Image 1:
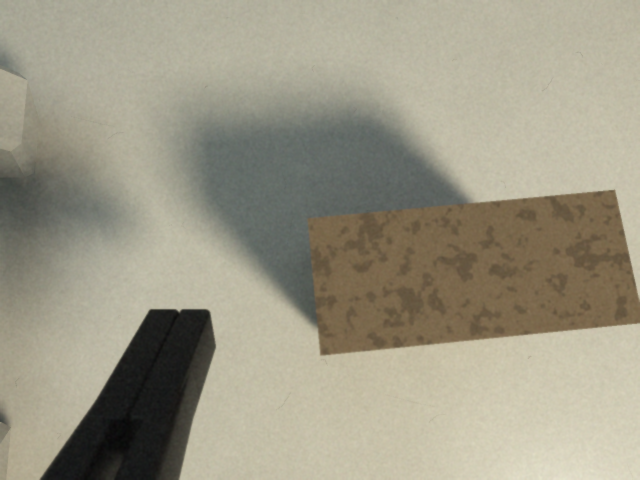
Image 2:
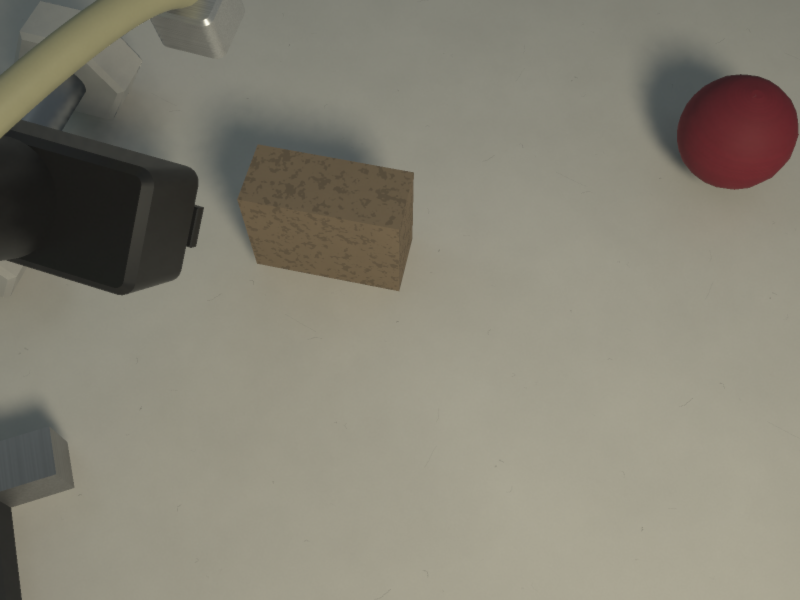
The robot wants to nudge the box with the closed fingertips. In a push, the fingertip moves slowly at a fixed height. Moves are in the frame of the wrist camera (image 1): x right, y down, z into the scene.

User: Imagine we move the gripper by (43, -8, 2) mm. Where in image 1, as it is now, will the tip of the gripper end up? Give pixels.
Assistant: (332, 299)

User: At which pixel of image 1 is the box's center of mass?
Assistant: (434, 276)

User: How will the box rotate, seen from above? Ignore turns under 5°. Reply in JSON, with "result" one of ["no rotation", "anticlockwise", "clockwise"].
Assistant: {"result": "no rotation"}

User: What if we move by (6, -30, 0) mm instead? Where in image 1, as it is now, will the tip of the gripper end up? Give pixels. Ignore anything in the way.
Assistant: (204, 224)

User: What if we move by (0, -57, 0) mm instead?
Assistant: (183, 130)
